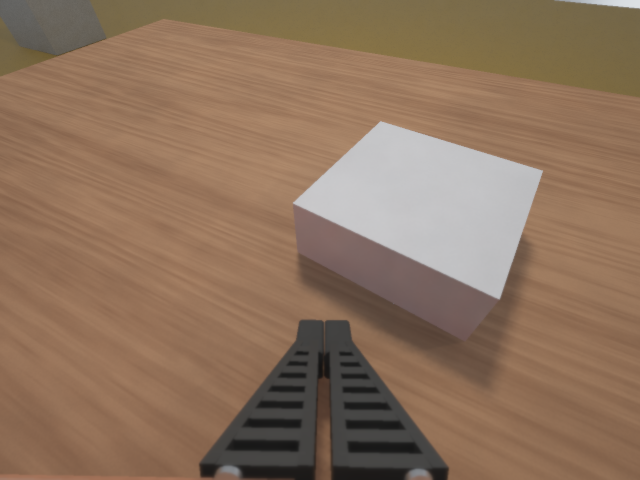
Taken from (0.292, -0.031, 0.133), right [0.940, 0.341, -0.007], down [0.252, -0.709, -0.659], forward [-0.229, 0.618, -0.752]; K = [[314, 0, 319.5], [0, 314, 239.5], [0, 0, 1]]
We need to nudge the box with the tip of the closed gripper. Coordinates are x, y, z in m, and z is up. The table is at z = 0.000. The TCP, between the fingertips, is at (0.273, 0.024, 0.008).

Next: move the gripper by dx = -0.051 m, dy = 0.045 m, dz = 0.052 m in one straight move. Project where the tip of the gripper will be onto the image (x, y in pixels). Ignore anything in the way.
(246, 144)

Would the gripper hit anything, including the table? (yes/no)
no

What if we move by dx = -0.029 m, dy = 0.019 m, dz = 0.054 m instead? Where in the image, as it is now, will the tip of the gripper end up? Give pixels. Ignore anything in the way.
(264, 189)
